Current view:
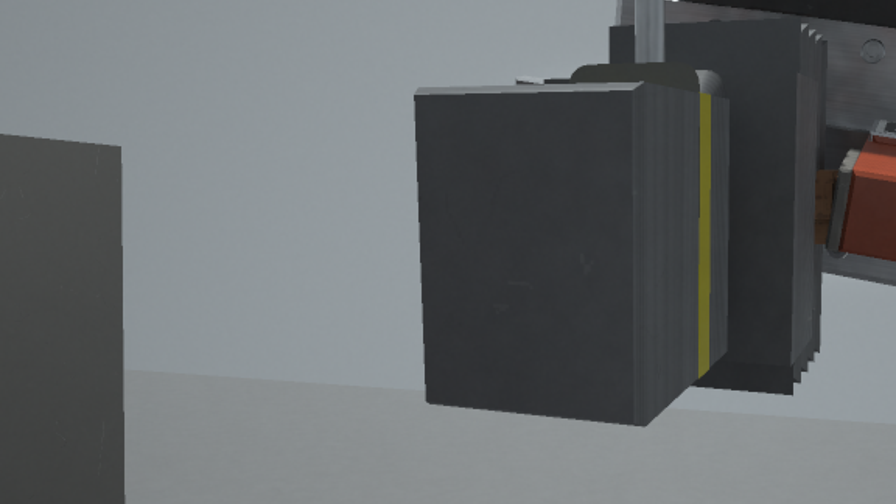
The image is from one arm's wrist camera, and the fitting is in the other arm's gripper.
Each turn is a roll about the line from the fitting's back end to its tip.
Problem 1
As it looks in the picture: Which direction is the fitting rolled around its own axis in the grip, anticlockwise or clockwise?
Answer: Anticlockwise
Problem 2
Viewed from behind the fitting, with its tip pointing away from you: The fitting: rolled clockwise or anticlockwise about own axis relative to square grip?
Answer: Clockwise
